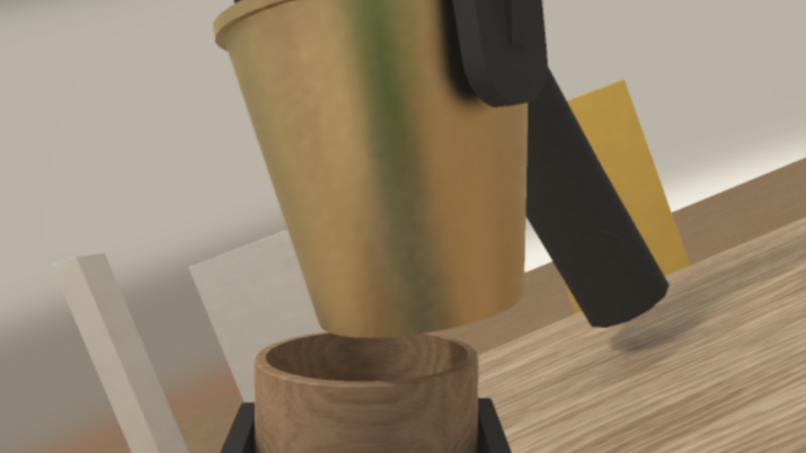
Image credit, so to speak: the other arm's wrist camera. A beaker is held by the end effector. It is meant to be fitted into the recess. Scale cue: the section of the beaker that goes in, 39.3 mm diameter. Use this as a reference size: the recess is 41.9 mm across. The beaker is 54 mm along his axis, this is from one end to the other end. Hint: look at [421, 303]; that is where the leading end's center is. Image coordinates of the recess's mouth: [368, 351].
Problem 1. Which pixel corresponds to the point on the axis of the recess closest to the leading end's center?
[368, 294]
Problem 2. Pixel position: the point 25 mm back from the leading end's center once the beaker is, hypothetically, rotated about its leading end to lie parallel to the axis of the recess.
[422, 172]
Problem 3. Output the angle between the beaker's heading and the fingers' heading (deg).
0
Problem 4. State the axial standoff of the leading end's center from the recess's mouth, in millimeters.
12.1
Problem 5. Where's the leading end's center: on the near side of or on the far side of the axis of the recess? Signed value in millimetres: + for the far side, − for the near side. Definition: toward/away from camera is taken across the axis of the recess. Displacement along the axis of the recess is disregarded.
-11.4
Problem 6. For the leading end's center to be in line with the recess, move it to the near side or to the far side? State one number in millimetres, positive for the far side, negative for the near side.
11.4
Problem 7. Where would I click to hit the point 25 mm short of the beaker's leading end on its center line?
[401, 174]
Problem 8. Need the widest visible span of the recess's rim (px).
202
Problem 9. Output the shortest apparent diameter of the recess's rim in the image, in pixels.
50
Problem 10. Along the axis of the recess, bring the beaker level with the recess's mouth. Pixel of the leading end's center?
[421, 366]
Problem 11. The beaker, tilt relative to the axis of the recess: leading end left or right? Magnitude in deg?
9 degrees right
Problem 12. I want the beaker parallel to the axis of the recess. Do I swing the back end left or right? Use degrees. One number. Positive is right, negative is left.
9
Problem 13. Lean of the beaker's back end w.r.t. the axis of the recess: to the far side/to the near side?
Near side
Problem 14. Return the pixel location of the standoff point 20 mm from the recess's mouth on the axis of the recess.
[368, 257]
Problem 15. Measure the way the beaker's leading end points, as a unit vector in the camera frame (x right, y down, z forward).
[0.15, 0.98, 0.13]
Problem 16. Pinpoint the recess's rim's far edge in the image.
[371, 330]
